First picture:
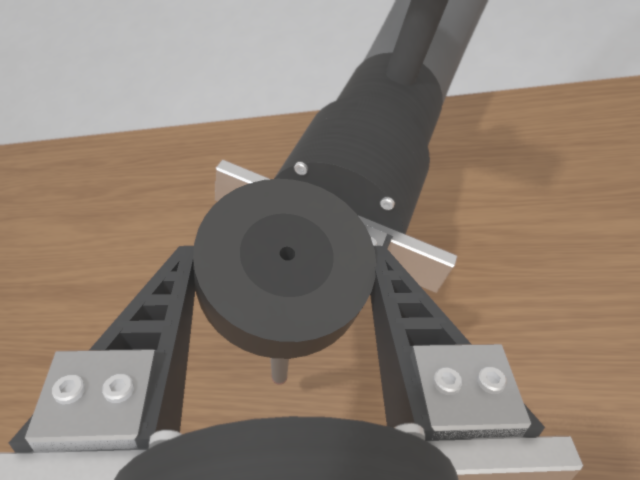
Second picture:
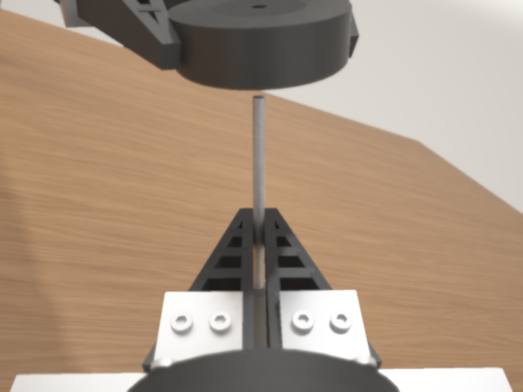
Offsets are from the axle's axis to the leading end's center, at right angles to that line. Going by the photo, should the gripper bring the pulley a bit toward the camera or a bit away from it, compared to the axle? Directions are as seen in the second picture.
A bit away from the camera, 1.5 mm.
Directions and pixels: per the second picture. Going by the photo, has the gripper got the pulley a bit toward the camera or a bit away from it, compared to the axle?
A bit toward the camera, 1.5 mm.
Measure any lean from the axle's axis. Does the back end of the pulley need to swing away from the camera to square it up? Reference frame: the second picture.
Yes
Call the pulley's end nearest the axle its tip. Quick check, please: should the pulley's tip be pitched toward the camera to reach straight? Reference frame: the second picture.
Yes
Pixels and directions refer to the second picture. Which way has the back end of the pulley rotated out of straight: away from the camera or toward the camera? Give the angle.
Toward the camera, 9°
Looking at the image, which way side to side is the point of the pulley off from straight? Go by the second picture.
Right
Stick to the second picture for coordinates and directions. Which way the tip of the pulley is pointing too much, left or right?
It points too much to the right.
